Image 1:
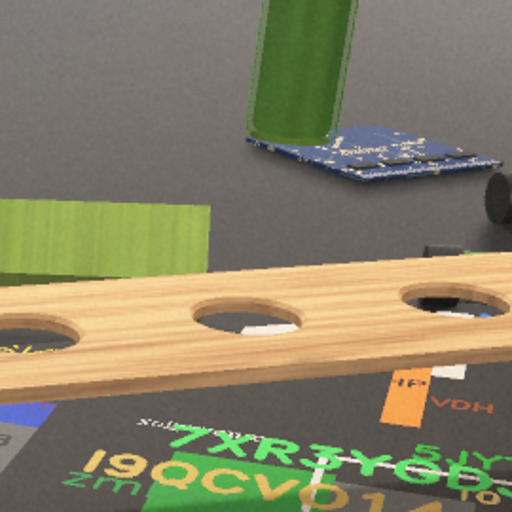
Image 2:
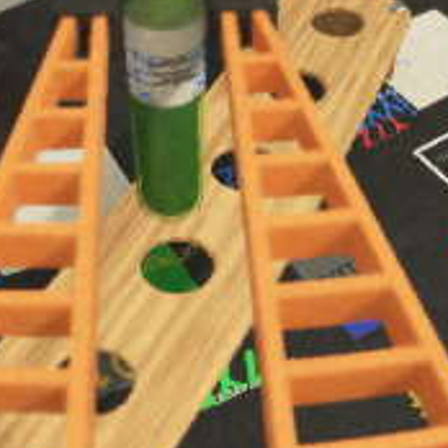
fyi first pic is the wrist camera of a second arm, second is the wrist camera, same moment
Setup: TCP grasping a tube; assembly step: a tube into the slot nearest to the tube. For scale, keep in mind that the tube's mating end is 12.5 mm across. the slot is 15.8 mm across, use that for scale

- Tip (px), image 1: x=289, y=137
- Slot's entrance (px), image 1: x=247, y=315
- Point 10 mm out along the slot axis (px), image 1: x=254, y=247
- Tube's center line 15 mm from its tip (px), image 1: x=306, y=23
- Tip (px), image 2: x=170, y=199
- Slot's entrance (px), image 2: x=176, y=262
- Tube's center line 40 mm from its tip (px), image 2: x=164, y=40
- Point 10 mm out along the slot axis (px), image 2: x=176, y=233
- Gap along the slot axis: 2.51 cm
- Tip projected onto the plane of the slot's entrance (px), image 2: x=171, y=277
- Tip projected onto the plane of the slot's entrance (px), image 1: x=270, y=311
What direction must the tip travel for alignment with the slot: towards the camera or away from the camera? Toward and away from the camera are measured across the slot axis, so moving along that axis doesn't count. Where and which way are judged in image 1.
Towards
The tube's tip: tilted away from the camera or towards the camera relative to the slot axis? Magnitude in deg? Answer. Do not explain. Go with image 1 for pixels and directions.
Towards, 1.7 degrees
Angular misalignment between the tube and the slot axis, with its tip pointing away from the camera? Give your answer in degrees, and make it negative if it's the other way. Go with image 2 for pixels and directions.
3.0
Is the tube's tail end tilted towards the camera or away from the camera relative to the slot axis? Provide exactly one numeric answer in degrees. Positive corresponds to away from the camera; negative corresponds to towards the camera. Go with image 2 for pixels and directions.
-3.0
